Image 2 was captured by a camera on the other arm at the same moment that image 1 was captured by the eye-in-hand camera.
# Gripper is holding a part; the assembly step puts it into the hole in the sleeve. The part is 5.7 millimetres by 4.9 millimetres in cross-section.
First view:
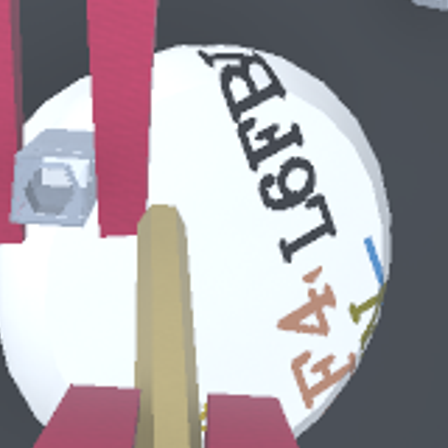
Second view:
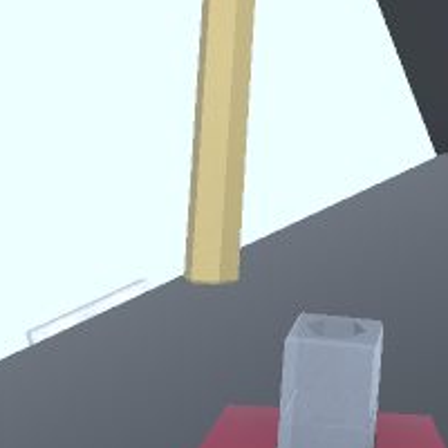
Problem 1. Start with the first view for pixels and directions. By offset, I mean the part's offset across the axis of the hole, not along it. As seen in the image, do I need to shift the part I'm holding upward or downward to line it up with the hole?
upward
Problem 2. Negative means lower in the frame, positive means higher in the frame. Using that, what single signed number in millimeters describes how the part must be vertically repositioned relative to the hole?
+3.5 mm
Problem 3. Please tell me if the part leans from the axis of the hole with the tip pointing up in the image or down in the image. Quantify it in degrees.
Up, 10.7°
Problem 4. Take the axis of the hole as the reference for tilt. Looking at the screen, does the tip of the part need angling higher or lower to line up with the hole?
Lower
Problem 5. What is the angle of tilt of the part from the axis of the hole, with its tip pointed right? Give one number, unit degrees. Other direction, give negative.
-2.0
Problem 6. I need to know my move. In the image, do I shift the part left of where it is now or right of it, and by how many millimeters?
Left of it, 13.4 mm
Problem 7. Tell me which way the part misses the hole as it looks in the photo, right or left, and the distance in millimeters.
Right, 13.4 millimeters
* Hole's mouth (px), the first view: (49, 191)
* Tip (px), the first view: (161, 224)
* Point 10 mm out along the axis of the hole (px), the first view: (40, 203)
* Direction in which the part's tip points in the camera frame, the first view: [-0.08, -0.08, 0.99]
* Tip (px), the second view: (210, 281)
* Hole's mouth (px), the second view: (335, 328)
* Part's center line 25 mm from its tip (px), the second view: (226, 39)
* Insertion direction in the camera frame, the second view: [-0.08, 1.00, 0.05]
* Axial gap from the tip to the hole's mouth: 2.6 mm
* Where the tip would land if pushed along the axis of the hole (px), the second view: (209, 306)
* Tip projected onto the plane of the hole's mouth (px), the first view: (162, 221)
